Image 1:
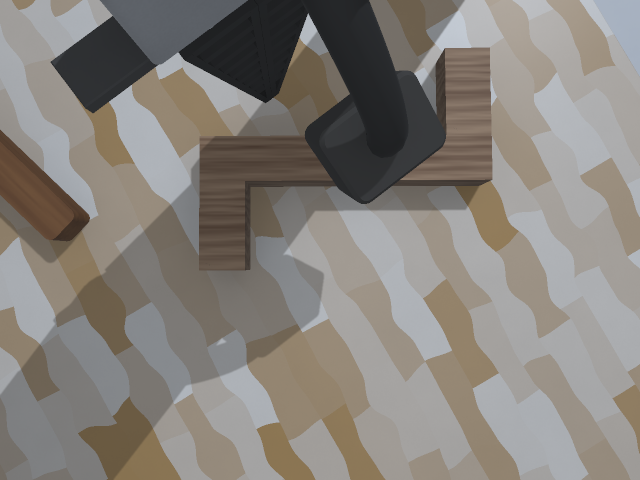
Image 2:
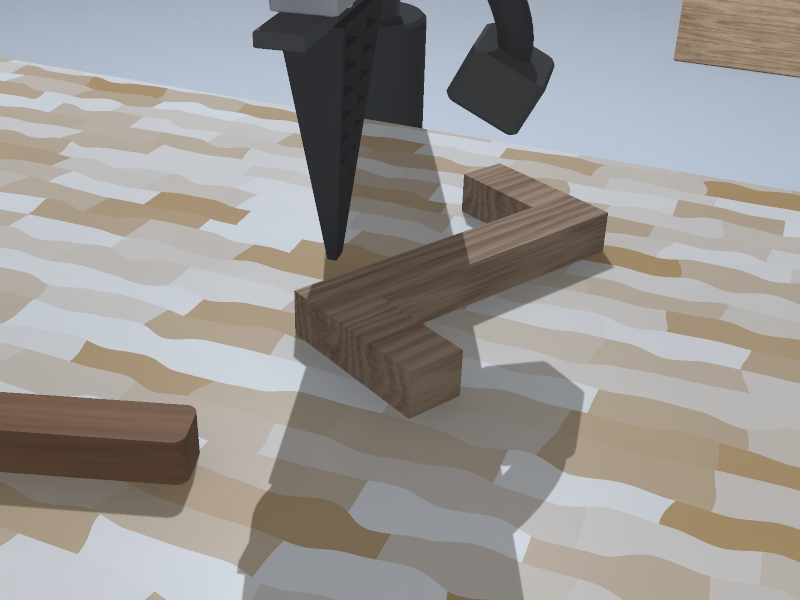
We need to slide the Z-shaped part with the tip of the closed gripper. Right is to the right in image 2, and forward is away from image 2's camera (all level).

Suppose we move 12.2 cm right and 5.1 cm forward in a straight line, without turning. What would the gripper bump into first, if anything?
The Z-shaped part
